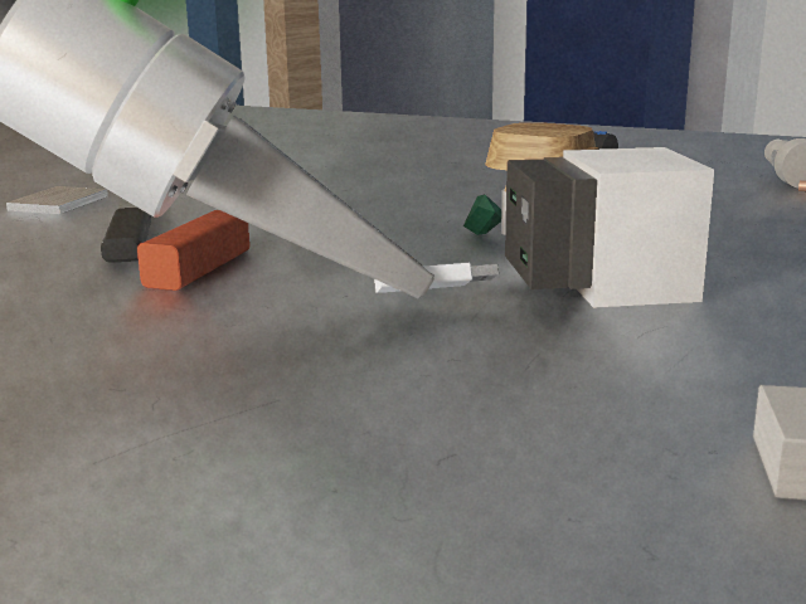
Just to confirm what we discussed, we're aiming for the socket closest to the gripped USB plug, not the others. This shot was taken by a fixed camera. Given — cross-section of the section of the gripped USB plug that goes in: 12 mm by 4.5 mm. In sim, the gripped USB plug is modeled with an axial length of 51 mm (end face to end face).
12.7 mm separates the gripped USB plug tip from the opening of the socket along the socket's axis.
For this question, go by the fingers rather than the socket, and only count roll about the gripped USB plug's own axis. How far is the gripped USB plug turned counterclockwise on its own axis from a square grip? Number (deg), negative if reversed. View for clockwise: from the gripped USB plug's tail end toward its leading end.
+19.1

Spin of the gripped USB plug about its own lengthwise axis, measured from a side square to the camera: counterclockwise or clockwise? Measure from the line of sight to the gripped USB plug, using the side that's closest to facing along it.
counterclockwise

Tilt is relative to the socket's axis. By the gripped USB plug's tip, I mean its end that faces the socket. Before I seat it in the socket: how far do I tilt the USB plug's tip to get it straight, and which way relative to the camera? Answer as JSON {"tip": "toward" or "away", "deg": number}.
{"tip": "toward", "deg": 5.3}

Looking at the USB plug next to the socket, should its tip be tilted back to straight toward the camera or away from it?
Its tip should be tilted back toward the camera.

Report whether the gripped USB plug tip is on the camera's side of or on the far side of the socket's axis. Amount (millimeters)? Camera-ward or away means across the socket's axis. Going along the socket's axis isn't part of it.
Unclear from this view: probably between 2.0 mm to the camera's side and 8.0 mm to the far side. A closer look or another angle would help.

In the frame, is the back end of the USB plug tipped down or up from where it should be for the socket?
down

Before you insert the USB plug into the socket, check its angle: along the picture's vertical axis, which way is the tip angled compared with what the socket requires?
Up

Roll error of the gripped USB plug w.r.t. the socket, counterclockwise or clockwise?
counterclockwise

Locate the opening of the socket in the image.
(523, 256)

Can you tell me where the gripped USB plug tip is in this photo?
(494, 271)

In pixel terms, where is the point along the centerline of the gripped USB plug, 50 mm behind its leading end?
(380, 281)

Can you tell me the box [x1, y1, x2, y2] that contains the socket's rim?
[520, 246, 527, 266]

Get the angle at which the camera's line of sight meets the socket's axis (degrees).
76.7 degrees

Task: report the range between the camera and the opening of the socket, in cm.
41.2 cm

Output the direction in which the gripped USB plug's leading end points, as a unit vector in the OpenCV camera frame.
[0.98, -0.09, 0.19]

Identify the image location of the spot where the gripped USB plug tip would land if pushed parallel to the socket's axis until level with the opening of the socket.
(524, 270)

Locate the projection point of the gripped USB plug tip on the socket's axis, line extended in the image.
(494, 258)

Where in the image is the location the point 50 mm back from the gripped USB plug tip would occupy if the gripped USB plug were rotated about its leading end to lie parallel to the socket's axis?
(378, 277)
